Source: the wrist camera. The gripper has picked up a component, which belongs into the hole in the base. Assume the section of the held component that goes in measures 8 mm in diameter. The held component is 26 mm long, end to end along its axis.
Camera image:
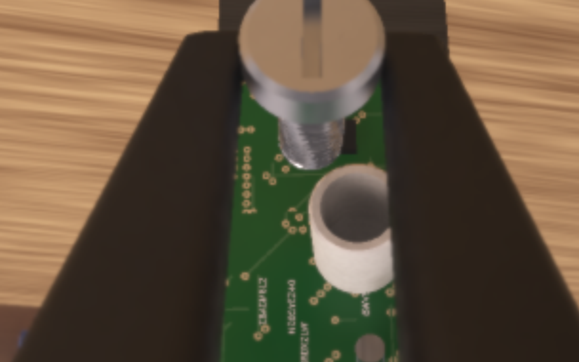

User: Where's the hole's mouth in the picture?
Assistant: (357, 207)
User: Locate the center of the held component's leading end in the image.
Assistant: (311, 142)
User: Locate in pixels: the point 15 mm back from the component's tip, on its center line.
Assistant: (311, 84)
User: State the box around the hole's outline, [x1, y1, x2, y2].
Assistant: [320, 172, 395, 242]
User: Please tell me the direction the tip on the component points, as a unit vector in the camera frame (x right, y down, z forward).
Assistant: [0.01, 0.46, 0.89]
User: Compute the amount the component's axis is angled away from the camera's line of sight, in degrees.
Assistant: 26
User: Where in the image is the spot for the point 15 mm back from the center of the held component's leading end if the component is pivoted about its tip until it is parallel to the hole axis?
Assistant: (304, 83)
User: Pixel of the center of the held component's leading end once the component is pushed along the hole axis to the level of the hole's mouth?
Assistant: (313, 162)
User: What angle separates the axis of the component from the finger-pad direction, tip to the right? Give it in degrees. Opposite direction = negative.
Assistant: 0
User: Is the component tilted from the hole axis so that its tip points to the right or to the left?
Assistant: left
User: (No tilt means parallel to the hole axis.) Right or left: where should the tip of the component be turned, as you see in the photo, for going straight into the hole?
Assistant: right
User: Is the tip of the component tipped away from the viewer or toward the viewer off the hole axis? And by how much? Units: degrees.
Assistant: 1° away
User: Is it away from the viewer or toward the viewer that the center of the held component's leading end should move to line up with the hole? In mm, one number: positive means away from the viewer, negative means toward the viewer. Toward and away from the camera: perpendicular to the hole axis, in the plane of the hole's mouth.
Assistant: -7
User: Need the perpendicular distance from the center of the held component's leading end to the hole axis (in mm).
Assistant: 8
